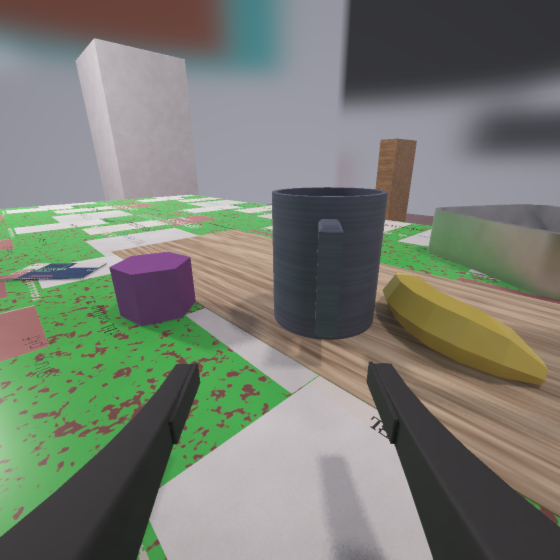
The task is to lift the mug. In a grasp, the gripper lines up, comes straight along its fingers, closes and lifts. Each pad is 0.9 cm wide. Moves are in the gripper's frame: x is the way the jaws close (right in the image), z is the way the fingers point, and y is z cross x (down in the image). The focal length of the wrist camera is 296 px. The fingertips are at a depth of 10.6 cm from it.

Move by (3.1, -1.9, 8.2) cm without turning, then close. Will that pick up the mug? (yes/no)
yes

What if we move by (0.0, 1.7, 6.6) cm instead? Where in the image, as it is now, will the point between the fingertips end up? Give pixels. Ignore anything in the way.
(282, 323)

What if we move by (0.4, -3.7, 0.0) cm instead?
(296, 274)

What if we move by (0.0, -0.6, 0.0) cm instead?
(283, 358)

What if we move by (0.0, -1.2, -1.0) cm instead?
(283, 362)

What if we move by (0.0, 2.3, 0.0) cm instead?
(283, 421)

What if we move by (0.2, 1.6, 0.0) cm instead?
(289, 407)

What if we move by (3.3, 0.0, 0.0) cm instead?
(375, 370)
